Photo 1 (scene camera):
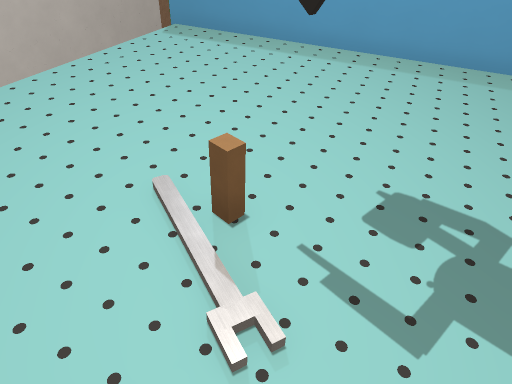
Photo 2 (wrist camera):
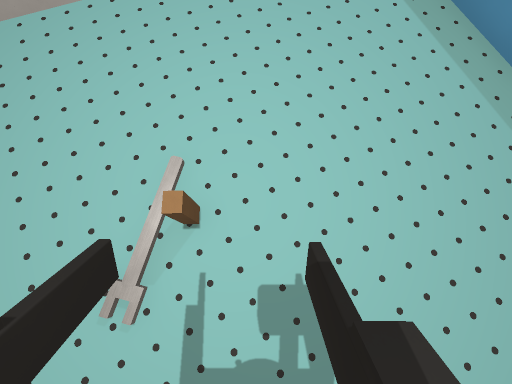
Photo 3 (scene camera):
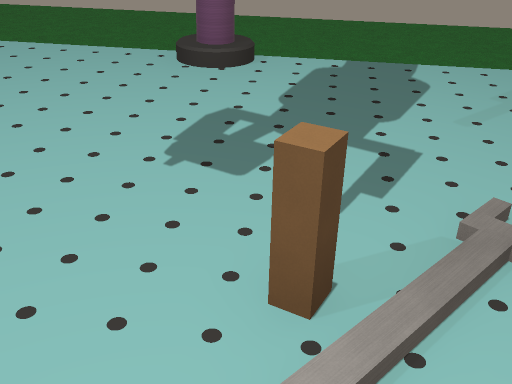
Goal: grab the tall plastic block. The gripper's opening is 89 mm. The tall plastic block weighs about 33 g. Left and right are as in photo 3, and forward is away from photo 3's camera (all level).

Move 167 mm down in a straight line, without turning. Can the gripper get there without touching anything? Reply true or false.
true
